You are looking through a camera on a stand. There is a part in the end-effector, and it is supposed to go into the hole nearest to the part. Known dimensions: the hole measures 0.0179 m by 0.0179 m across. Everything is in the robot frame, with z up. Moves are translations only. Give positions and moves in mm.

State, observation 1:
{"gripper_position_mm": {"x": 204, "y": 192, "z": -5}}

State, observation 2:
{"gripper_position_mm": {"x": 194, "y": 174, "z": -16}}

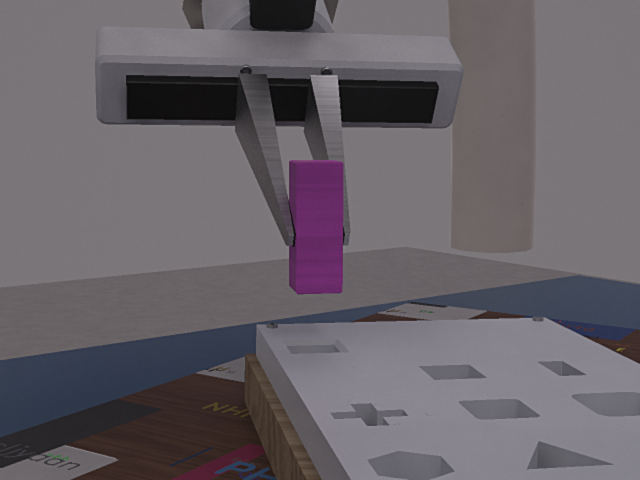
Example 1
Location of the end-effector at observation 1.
{"x": 204, "y": 192, "z": -5}
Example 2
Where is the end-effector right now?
{"x": 194, "y": 174, "z": -16}
